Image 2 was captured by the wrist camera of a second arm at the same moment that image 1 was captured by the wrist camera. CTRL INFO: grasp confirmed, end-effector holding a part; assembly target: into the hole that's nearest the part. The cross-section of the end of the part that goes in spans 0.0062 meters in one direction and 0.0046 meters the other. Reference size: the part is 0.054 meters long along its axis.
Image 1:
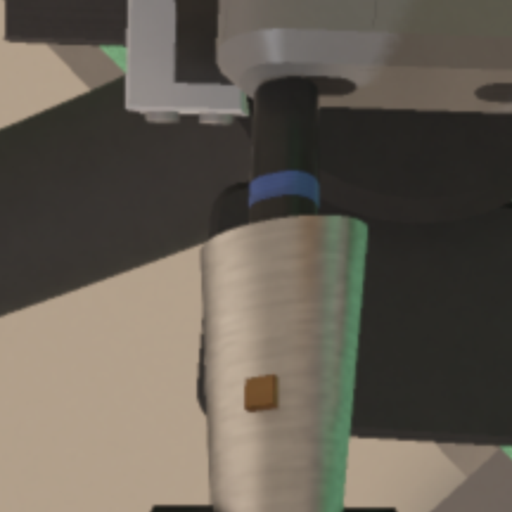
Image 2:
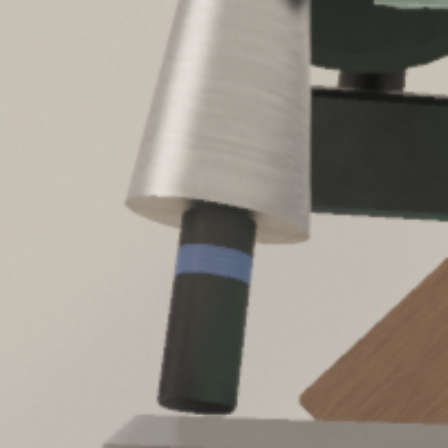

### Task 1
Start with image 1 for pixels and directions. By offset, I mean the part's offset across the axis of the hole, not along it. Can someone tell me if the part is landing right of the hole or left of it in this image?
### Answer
It's landing left of it.
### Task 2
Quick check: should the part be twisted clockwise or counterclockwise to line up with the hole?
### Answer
clockwise
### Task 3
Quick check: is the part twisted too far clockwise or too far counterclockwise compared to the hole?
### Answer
counterclockwise
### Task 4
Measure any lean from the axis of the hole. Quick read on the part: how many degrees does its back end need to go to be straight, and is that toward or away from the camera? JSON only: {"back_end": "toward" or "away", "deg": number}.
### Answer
{"back_end": "away", "deg": 14}
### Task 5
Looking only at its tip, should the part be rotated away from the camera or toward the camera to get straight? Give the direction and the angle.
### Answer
Toward the camera, 14°
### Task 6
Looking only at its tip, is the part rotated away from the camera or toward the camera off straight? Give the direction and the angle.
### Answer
Away from the camera, 14°
